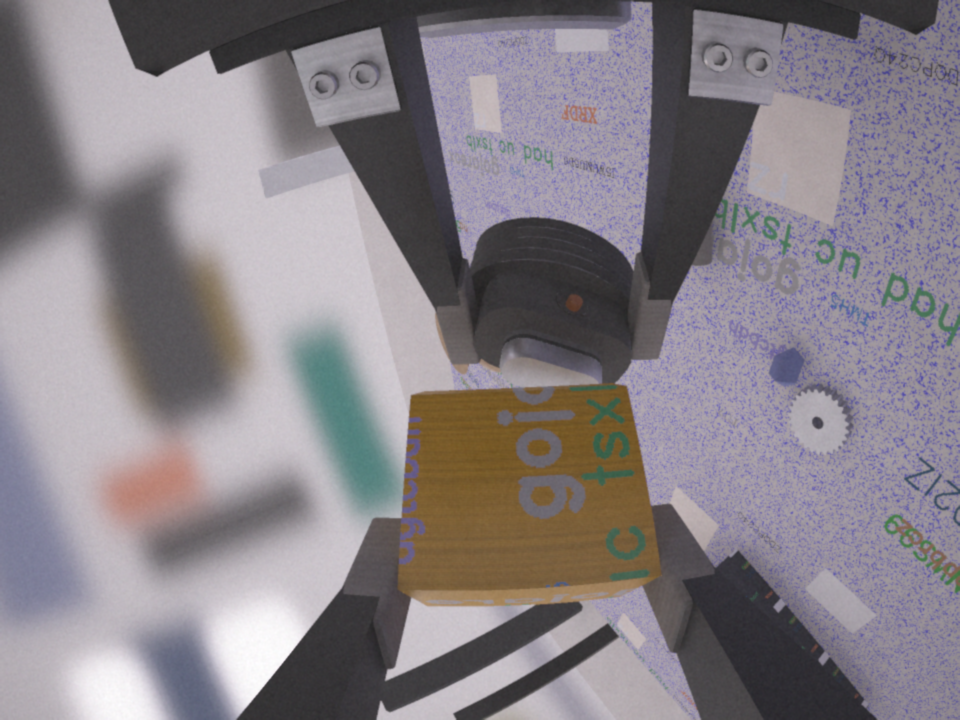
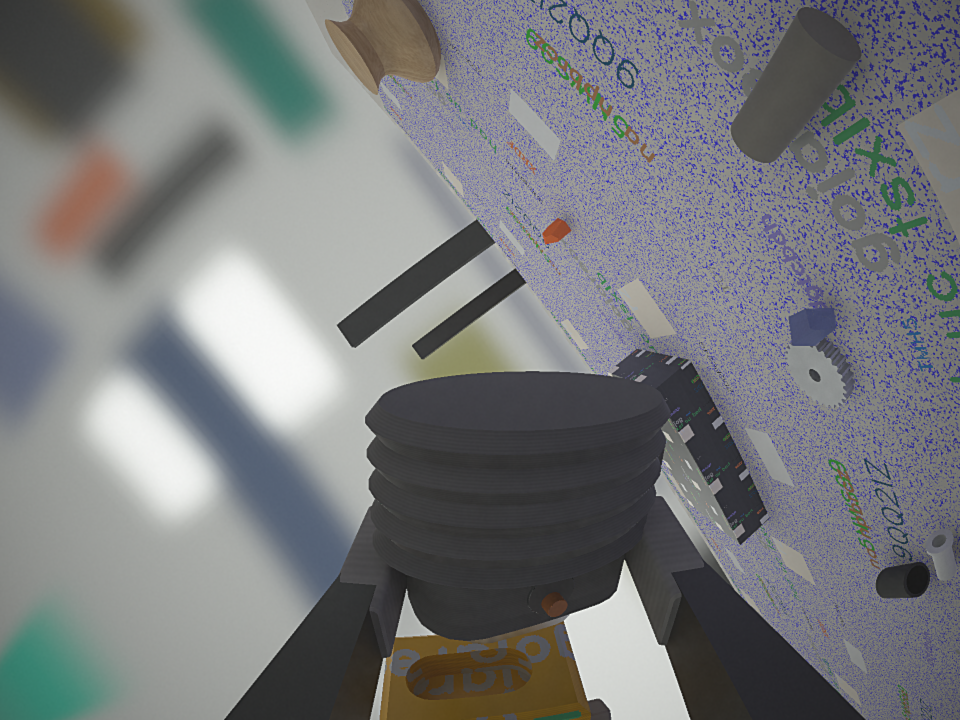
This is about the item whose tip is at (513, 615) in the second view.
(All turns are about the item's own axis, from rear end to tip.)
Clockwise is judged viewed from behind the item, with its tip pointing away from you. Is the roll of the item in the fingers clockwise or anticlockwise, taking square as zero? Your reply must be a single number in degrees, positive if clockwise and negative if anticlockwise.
-23
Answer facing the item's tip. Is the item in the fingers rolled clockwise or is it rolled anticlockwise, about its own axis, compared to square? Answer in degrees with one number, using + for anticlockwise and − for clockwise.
-23
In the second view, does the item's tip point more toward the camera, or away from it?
away
